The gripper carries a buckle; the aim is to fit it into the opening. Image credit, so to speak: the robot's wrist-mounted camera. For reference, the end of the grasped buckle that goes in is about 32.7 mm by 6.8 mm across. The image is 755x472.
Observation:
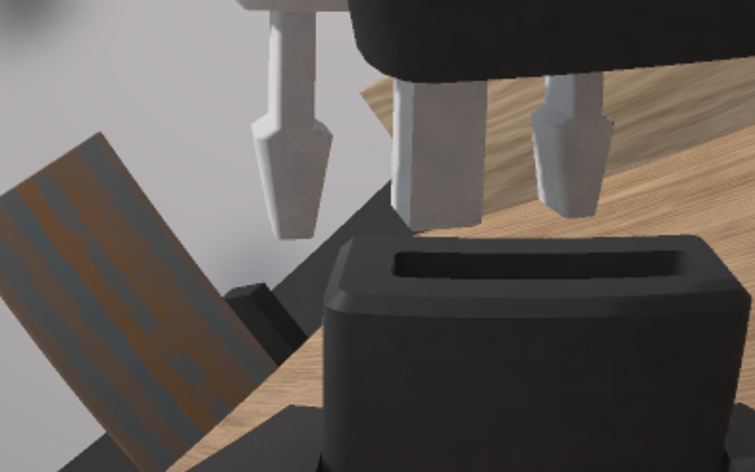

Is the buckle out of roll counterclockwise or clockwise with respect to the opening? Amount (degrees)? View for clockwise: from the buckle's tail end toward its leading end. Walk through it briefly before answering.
Across its leading end, its midline runs from [271, 226] to [581, 205]
Matched to the opening, that would run from [273, 210] to [595, 219]
So it's rolled about 17° counterclockwise
Final answer: Counterclockwise, 17 deg
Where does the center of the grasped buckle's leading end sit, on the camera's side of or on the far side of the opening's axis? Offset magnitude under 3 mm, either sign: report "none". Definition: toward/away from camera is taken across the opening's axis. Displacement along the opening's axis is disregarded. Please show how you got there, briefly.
Leading end at [434, 218], opening at [546, 265]
Gap along the axis ≈ 10.3 mm
Pushed straight in, it lands at [430, 319]
Its miss has a component of 58.2 px towards the camera
Scale that way ≈ 3.86 px/mm
Offset = 58.2 / 3.86 = 15.1 mm
Final answer: Camera's side
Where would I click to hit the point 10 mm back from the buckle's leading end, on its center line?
[438, 112]
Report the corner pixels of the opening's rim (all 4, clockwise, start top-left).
[394, 250], [685, 249], [704, 274], [390, 276]
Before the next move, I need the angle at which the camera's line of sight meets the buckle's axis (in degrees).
71 deg
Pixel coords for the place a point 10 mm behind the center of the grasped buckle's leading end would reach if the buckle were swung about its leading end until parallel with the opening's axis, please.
[438, 112]
